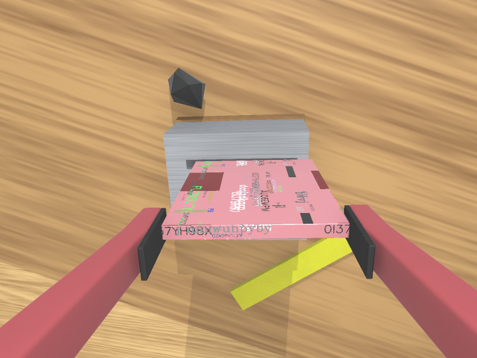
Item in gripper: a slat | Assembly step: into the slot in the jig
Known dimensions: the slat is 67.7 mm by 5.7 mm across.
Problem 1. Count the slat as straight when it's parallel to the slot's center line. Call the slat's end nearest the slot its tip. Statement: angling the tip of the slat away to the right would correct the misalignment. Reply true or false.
true

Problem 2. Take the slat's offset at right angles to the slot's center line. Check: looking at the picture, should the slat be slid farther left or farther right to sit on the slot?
Farther left

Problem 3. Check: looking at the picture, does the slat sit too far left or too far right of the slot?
Too far right

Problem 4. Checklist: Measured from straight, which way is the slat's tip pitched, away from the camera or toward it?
The tip is pitched 2° away from the camera.

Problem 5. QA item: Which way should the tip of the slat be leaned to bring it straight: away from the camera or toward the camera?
The tip should be leaned 2° toward the camera.

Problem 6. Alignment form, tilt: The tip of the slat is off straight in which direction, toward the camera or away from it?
The tip is off straight by 2° away from the camera.

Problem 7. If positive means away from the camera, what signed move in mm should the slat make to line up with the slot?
+3.9 mm

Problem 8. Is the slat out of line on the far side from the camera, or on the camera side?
On the camera side, 3.9 mm.

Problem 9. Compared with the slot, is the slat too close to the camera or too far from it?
Too close
